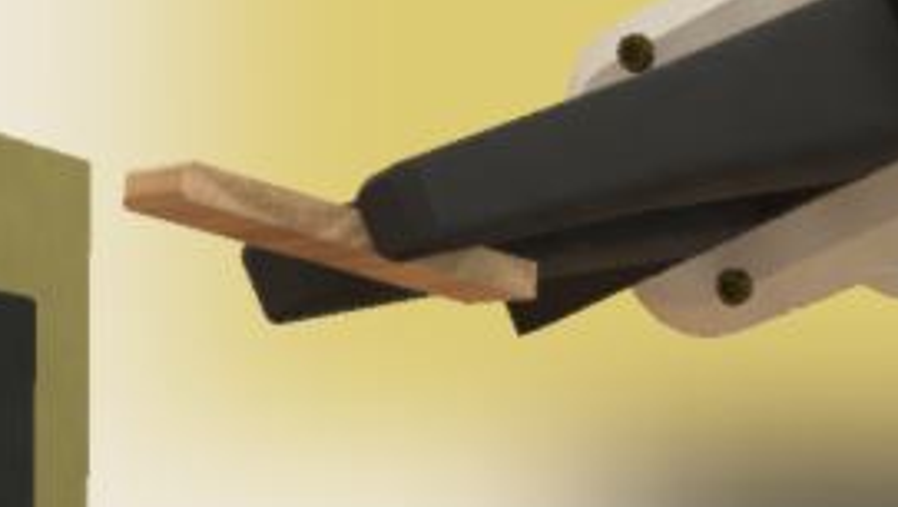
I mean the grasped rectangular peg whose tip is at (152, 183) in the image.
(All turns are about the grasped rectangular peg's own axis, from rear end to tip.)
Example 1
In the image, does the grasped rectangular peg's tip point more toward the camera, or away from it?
toward
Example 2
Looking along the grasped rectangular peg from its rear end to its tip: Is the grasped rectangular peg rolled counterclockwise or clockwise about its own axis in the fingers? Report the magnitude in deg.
counterclockwise, 17°
